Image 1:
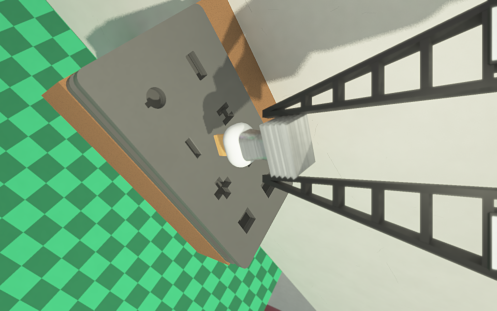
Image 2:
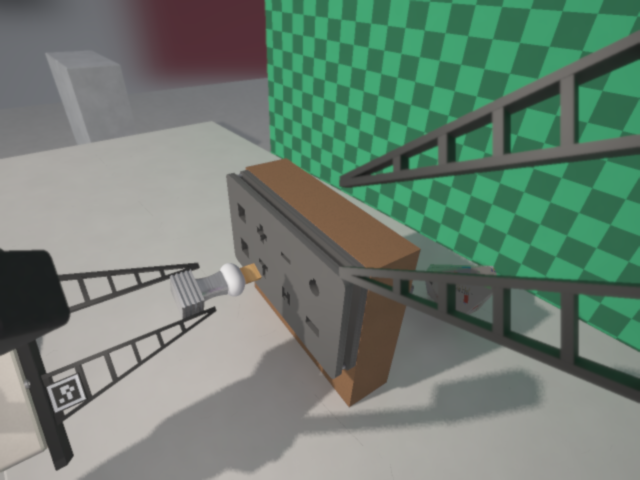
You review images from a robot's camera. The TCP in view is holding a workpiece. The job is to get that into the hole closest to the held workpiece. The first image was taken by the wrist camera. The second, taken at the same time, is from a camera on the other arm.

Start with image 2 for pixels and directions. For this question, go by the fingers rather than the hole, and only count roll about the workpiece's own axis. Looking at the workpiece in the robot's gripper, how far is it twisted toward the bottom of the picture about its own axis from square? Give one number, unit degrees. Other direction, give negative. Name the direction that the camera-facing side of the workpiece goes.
-21.7
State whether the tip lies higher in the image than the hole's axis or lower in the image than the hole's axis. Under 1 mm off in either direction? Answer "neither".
lower
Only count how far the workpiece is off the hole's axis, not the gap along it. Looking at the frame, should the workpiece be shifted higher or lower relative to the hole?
Higher
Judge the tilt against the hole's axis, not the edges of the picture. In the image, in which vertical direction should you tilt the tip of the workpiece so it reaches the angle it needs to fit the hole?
Up
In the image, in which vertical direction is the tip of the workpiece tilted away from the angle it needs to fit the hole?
Down
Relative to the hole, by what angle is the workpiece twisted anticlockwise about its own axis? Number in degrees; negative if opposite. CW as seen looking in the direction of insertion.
-20.6
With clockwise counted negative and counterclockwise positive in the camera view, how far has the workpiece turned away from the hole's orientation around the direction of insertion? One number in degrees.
-20.6°
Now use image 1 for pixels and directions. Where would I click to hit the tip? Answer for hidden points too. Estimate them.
[217, 144]
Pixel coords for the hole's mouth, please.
[193, 148]
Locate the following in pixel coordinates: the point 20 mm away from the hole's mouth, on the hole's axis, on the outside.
[211, 147]
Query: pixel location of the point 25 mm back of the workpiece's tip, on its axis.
[245, 145]
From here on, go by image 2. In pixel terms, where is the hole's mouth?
[285, 258]
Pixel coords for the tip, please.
[257, 271]
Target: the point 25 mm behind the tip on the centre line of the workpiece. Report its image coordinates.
[227, 281]
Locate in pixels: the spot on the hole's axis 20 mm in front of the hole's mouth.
[263, 266]
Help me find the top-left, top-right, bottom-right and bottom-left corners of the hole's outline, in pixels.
[280, 251], [290, 261], [290, 265], [280, 255]
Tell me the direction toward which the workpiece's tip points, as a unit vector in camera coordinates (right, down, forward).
[0.82, -0.26, 0.51]
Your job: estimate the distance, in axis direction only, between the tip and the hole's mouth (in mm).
26.0
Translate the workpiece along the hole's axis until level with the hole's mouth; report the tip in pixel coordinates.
[286, 260]
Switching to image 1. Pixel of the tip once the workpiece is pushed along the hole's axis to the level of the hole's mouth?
[193, 145]
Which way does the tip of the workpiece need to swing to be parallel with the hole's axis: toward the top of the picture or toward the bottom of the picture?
down
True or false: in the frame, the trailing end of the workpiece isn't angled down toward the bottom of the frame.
False
